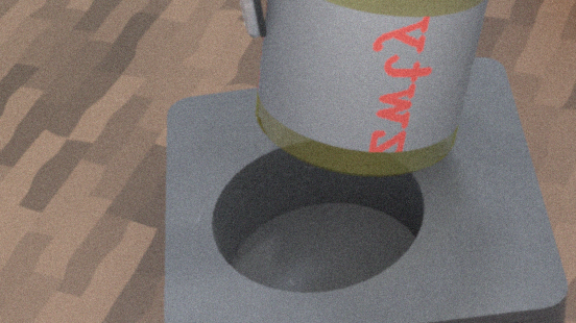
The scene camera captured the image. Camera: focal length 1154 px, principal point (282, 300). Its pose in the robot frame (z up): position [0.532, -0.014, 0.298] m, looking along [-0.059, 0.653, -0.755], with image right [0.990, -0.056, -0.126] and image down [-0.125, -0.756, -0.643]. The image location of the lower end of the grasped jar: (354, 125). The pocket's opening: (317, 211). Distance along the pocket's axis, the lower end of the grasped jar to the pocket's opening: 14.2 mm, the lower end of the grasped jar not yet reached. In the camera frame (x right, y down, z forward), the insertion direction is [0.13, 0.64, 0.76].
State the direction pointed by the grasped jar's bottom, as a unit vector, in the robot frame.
[-0.24, -0.18, -0.95]

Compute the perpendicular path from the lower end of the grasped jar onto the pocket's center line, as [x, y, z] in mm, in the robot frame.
[-15.5, -22.7, 0.0]

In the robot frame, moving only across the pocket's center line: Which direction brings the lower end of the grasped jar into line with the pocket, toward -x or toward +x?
-x

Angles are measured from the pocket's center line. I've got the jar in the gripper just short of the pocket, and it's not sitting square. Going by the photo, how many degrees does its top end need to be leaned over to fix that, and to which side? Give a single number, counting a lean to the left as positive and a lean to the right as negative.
14°

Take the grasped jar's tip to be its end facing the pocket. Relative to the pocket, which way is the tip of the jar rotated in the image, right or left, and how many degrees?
Left, 14 degrees

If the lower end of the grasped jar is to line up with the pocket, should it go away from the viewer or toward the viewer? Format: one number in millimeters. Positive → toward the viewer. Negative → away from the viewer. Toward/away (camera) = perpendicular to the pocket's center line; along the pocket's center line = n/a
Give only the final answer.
22.7

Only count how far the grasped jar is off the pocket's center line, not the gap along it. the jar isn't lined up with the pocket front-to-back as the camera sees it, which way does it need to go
forward, toward the camera

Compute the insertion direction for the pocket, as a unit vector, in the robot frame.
[0.00, 0.00, -1.00]

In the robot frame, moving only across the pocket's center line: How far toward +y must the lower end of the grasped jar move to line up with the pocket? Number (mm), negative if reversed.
-22.7

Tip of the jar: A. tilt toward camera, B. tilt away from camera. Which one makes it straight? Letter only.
B

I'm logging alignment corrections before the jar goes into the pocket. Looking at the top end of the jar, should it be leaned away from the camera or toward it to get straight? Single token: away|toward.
toward
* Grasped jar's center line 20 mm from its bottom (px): (364, 69)
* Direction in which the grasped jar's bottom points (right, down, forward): [-0.11, 0.78, 0.62]
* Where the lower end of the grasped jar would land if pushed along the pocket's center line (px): (358, 157)
